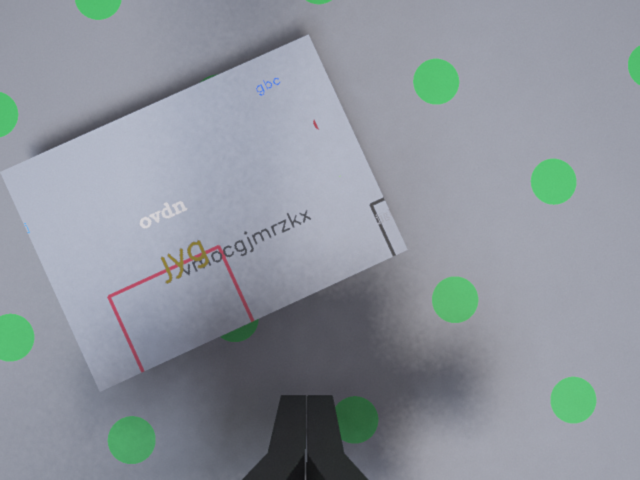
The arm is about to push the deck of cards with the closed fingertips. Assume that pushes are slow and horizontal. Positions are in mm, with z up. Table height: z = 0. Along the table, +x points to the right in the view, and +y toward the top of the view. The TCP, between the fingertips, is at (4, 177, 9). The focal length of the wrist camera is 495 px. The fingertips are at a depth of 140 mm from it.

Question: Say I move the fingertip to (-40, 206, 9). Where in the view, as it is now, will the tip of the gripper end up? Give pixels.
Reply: (150, 324)

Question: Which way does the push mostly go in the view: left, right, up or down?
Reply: left

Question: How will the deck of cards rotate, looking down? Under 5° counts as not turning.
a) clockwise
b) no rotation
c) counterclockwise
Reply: a

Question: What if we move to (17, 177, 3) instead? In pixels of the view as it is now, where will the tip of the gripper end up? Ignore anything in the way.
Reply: (348, 417)

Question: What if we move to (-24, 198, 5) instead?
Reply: (208, 349)

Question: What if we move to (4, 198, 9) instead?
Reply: (306, 350)
